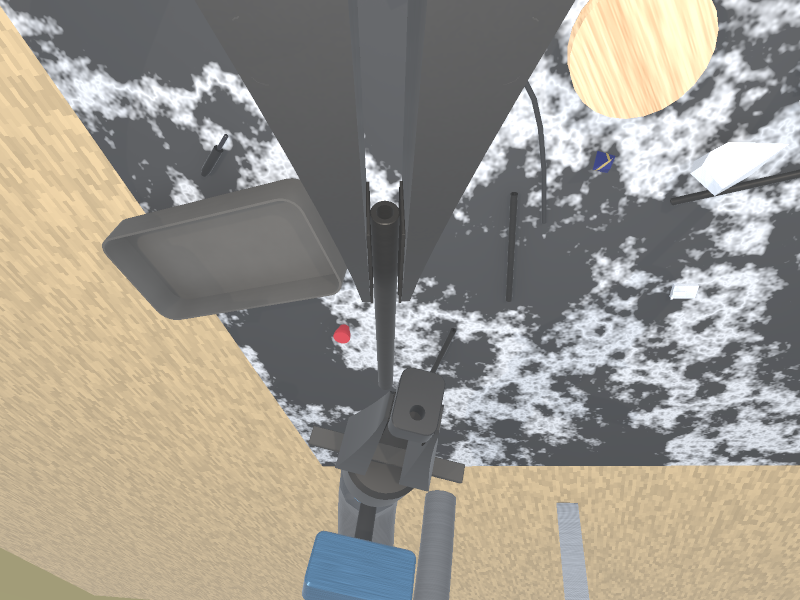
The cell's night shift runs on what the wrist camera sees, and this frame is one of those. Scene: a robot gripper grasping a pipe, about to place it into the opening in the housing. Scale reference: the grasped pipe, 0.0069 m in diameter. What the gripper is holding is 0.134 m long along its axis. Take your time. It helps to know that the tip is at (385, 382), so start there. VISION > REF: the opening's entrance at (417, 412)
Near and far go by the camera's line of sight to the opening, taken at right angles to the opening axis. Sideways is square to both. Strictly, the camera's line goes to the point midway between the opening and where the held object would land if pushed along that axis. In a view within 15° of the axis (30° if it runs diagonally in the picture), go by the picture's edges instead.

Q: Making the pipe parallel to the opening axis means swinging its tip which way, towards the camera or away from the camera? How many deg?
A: 3 deg towards
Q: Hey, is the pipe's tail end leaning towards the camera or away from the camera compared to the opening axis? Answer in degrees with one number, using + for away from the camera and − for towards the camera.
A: -3
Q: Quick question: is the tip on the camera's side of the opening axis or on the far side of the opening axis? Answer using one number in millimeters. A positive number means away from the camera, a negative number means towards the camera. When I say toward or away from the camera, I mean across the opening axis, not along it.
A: 6.7
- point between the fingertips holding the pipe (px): (385, 279)
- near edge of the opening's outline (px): (414, 419)
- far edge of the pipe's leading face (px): (388, 376)
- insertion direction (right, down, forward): [-0.13, 0.45, 0.88]
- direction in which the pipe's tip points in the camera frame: [-0.03, 0.44, 0.90]
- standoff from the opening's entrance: 0.5 mm
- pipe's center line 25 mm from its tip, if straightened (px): (391, 364)
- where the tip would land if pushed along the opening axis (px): (385, 383)
